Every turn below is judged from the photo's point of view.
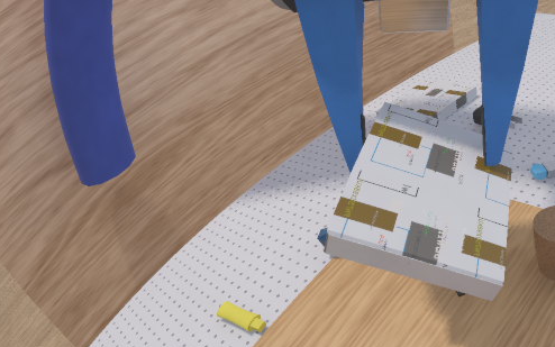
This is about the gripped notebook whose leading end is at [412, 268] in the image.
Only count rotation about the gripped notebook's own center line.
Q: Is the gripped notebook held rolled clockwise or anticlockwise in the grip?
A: clockwise
